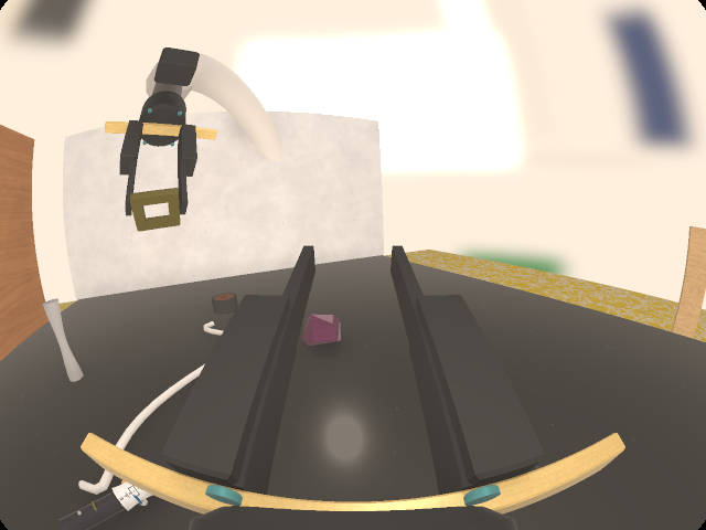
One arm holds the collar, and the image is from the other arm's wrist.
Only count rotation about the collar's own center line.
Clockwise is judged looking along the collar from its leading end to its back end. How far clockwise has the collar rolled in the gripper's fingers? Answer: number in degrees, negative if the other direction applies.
-9.7

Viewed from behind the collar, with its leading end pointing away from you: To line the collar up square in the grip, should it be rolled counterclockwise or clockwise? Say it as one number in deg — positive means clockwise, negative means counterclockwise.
-9.7
